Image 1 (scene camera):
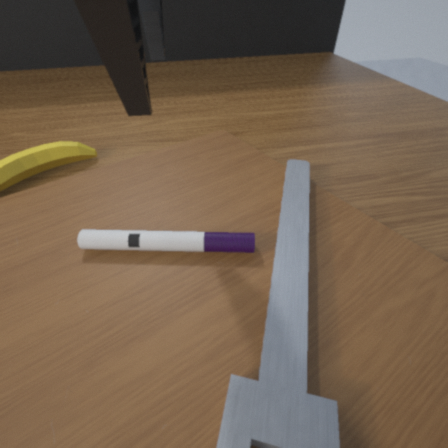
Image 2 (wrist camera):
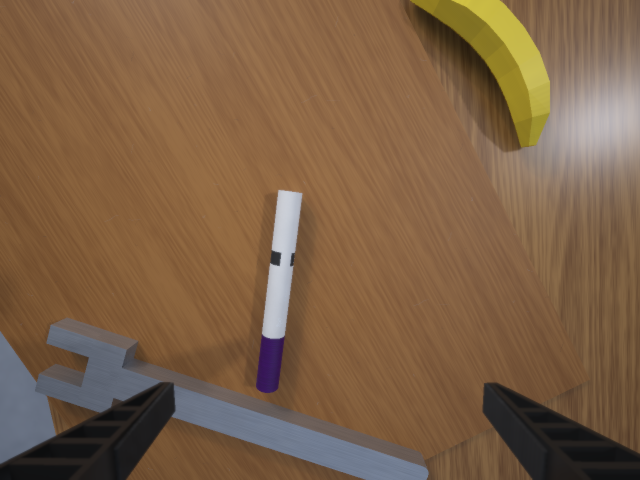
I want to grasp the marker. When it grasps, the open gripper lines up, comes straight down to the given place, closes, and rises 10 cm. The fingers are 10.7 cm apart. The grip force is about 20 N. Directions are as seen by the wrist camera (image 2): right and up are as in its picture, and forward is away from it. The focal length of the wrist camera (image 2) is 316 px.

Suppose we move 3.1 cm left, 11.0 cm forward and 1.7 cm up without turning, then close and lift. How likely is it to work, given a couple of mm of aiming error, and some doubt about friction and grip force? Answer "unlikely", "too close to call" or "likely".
too close to call

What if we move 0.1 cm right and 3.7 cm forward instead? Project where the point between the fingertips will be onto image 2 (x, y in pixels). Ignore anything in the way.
[328, 356]

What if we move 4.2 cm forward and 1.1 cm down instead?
[324, 376]

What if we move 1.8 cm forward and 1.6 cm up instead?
[326, 336]

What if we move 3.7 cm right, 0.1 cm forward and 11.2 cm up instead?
[432, 75]

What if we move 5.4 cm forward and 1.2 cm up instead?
[324, 322]

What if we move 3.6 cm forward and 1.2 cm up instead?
[325, 332]

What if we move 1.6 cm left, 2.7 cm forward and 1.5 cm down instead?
[289, 401]

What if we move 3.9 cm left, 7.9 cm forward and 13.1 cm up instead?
[259, 111]
